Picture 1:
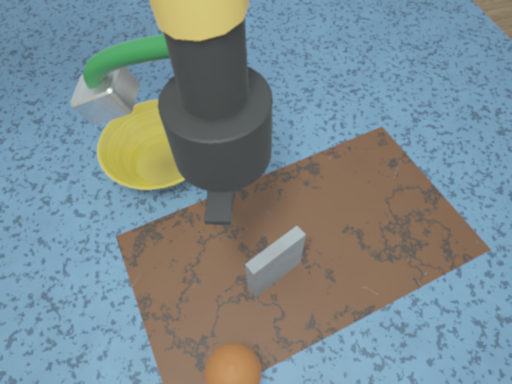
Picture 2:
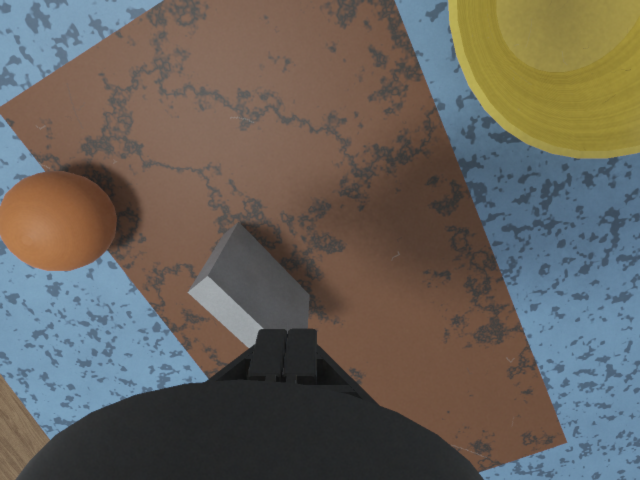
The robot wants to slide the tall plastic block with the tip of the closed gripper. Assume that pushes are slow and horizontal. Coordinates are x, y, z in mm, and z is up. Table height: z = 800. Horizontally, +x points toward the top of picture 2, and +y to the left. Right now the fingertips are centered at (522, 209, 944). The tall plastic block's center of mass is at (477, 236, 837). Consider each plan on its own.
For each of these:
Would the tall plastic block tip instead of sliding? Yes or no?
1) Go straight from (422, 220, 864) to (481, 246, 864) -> Yes
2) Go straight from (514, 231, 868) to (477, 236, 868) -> Yes
